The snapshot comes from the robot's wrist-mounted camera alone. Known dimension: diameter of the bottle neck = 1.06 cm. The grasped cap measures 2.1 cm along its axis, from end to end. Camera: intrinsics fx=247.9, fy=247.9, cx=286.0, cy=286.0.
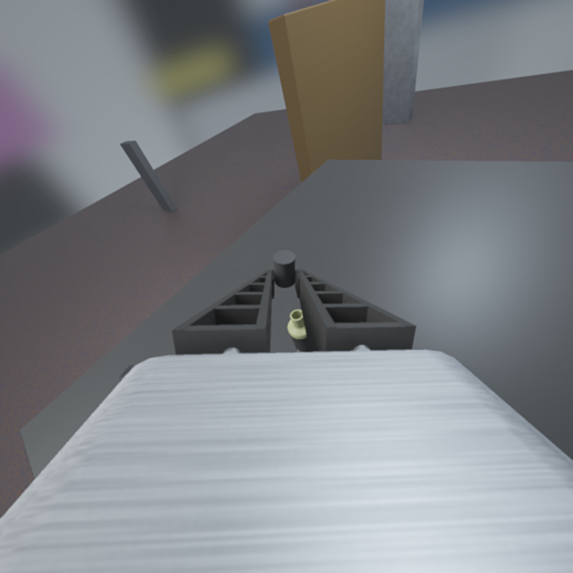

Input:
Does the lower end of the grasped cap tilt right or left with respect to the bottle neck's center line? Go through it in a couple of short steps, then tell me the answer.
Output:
Lower end at [285, 281]
20 mm back along its center line: [284, 257]
If it were straight, that would be at [277, 259]
The difference has a component of 6.9 px right
At about 1.6 px/mm, that's 6.9 / 1.6 = 4.3 mm
Its tail end leans asin(4.3 / 20) = 12° that way, so its lower end points left
Final answer: Left
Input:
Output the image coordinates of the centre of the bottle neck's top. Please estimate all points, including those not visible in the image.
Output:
[296, 314]
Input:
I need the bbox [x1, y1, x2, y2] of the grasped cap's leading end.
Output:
[274, 274, 295, 288]
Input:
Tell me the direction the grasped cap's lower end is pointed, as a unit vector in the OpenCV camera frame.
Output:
[0.02, 0.71, 0.70]
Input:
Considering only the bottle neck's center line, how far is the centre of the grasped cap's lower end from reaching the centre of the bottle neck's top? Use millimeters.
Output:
36.9 mm
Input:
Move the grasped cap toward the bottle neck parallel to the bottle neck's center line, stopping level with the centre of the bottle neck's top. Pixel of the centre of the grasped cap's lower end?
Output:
[296, 313]
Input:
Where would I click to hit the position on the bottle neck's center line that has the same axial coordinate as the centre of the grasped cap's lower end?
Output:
[285, 282]
